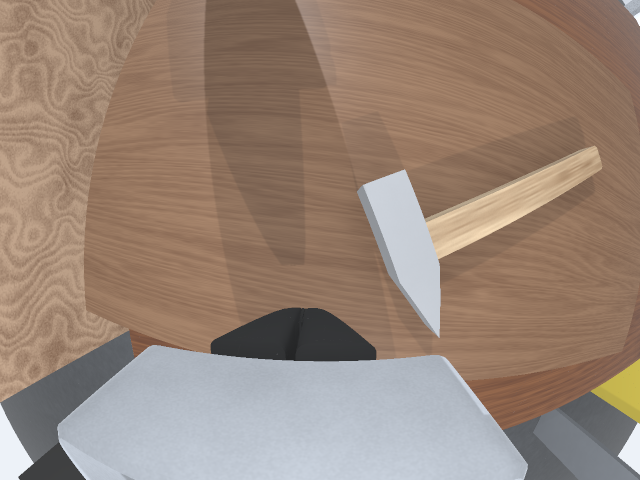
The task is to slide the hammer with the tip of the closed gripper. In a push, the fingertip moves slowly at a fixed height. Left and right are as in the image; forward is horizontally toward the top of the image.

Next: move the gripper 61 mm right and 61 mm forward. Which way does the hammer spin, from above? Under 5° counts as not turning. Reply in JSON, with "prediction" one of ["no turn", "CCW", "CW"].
{"prediction": "CW"}
